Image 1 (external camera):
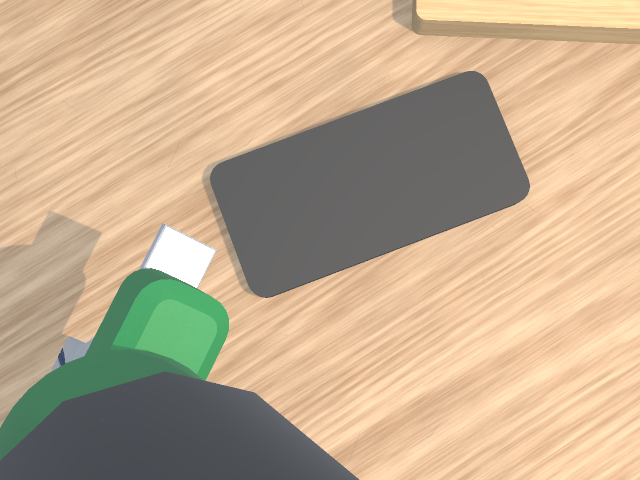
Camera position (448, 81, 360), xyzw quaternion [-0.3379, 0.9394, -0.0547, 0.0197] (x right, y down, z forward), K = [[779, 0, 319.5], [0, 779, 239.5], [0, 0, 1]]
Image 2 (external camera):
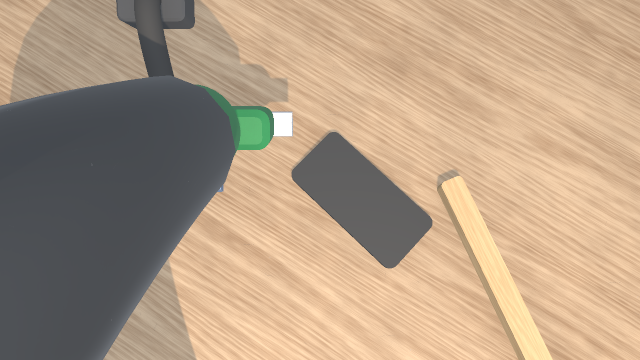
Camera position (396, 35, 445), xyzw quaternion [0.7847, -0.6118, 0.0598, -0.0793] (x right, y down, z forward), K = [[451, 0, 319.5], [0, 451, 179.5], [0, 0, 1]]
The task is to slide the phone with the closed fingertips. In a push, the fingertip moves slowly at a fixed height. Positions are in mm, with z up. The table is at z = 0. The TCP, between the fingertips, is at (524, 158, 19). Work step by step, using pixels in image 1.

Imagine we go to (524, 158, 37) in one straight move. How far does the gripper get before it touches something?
Path of the gripper's tip: (70, 356) to (56, 357)
Height above the table: 19 mm to 37 mm
Nothing is in the way.
Answer: All the way
